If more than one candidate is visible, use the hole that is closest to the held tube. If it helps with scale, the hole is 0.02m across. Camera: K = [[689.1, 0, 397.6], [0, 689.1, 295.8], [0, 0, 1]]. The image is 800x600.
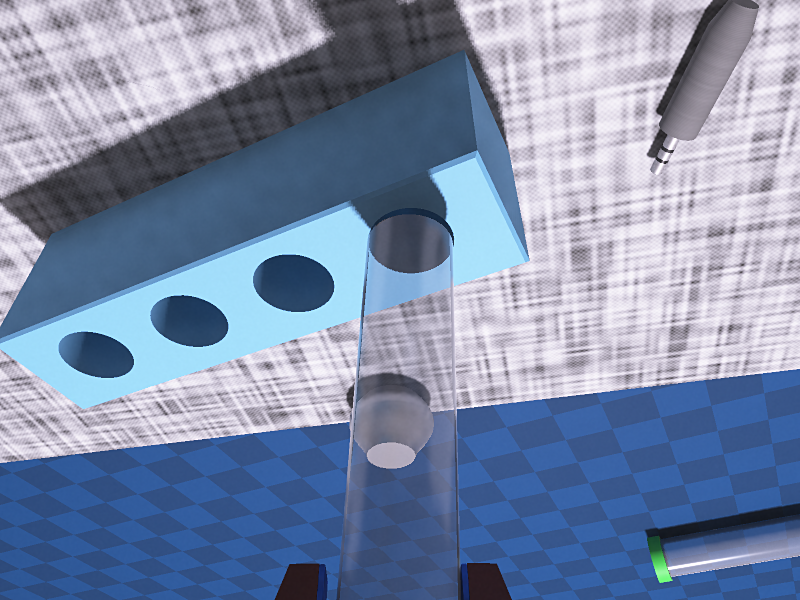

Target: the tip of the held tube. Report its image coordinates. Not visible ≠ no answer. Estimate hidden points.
(409, 242)
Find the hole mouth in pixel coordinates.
(411, 242)
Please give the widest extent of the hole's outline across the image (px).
86 px
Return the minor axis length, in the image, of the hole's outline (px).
65 px
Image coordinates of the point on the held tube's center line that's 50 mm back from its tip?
(403, 451)
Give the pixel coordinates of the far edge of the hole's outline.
(411, 273)
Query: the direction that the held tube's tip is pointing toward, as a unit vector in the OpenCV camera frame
[0.03, -0.77, 0.64]
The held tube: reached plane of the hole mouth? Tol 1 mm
no
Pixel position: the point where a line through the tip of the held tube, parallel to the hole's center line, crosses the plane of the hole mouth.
(409, 221)
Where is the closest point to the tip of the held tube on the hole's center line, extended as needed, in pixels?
(411, 262)
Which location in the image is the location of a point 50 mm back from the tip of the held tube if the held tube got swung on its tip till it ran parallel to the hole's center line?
(411, 438)
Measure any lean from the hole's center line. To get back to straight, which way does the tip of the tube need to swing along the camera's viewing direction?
Away from the camera
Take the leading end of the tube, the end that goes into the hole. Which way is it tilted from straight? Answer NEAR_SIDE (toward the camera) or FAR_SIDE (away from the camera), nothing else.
NEAR_SIDE
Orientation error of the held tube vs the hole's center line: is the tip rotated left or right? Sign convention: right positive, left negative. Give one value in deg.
+2
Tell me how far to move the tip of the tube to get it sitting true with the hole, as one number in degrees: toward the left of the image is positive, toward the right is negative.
2°
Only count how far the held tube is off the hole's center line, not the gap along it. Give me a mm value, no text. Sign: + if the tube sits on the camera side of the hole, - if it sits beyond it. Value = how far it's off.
6.0
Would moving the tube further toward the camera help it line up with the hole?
No
